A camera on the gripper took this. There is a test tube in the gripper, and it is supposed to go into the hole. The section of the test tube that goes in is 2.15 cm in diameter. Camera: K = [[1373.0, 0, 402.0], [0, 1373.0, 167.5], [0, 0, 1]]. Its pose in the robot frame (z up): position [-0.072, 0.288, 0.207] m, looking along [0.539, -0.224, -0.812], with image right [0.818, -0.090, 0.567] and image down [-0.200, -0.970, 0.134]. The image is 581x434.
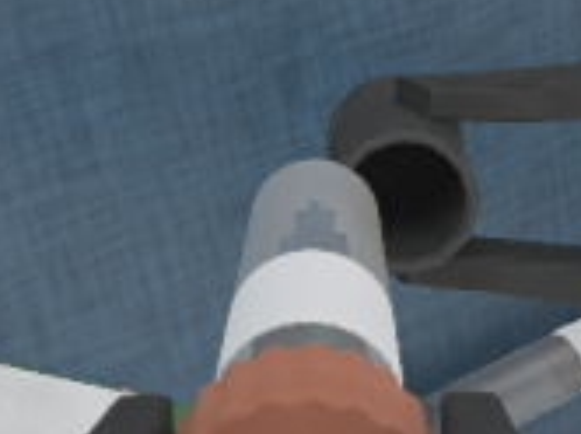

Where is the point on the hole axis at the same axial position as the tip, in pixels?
[411, 239]

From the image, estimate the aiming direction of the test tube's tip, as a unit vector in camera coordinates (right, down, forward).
[-0.05, -0.23, 0.97]

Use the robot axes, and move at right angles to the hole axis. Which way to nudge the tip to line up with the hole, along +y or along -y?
-y

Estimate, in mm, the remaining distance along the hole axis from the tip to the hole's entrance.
Hard to tell from nearly end-on: roughly 21 to 48 mm. A side view would help.

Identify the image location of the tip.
[315, 220]

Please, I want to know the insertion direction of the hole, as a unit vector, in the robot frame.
[0.54, 0.00, -0.84]

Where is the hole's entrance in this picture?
[405, 203]

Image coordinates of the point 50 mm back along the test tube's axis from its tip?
[311, 319]

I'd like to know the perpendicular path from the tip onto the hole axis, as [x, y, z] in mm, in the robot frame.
[13.4, -4.9, 8.5]

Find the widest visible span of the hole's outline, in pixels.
123 px

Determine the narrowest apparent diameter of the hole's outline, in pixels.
118 px

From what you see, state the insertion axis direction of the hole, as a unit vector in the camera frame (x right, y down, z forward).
[-0.04, -0.22, 0.97]

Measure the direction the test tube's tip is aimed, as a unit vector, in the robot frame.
[0.53, 0.01, -0.85]

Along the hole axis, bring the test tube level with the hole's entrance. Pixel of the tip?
[318, 185]

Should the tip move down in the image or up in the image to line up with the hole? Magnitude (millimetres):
down, 3.5 mm

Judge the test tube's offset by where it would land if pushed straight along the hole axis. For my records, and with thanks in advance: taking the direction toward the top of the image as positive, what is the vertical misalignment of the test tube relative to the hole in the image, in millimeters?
+3.5 mm

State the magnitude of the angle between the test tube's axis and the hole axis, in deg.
1°
